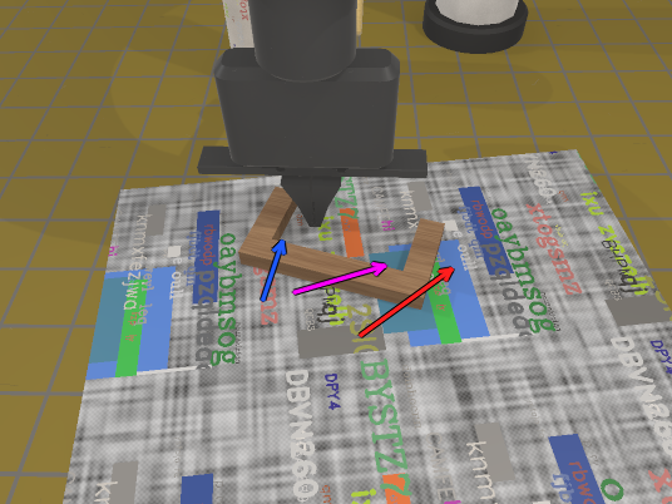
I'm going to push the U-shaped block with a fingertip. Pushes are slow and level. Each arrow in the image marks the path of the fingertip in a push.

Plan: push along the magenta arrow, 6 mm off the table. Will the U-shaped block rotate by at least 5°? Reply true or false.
true

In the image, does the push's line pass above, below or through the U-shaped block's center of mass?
Below it

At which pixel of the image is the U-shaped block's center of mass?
[338, 254]

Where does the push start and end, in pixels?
From [294, 292] to [384, 266]
